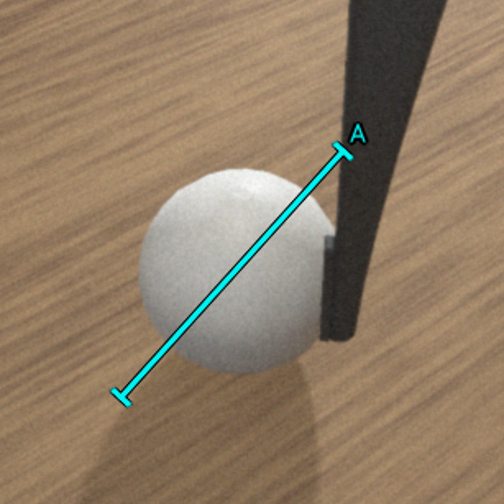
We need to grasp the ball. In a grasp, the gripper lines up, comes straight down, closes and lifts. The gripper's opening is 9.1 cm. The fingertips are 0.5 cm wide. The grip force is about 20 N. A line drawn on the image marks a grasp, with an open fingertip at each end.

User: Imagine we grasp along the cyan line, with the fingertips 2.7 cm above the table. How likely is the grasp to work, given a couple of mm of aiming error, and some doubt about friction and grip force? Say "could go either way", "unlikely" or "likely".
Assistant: likely
